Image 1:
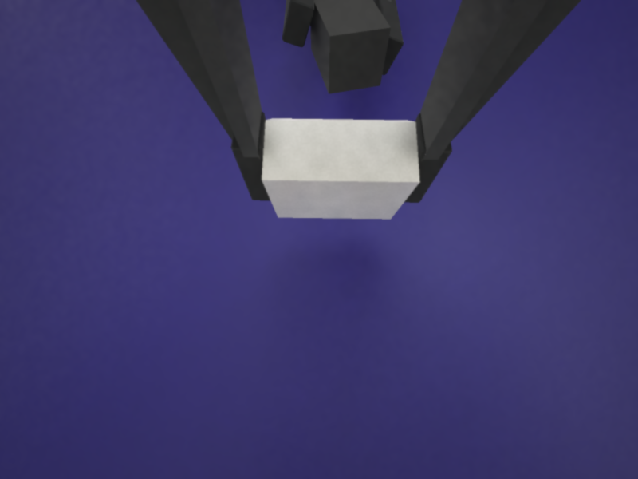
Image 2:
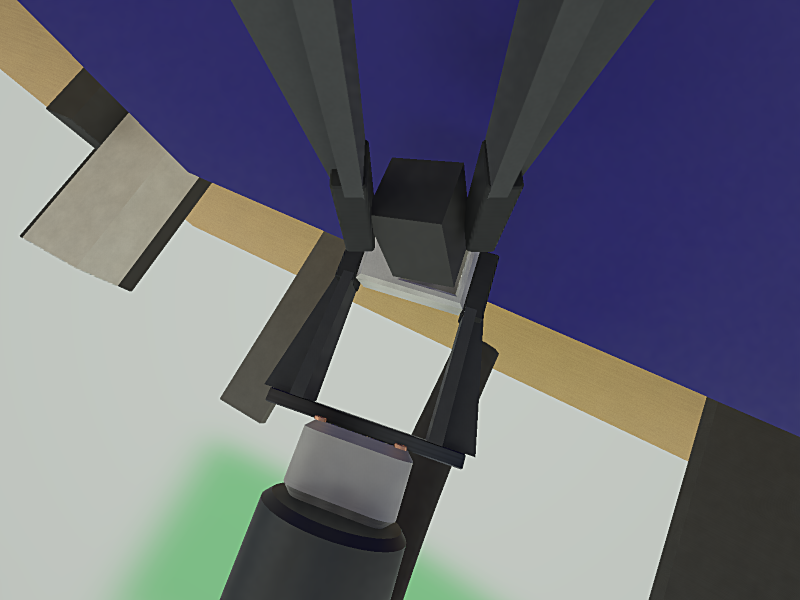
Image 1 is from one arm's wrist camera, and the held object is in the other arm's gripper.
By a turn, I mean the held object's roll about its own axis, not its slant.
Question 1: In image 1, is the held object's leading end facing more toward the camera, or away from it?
Toward
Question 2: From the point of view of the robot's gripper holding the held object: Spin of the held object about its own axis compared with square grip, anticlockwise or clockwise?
Clockwise
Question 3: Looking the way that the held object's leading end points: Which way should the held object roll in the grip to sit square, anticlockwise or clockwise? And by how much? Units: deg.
Anticlockwise, 19°
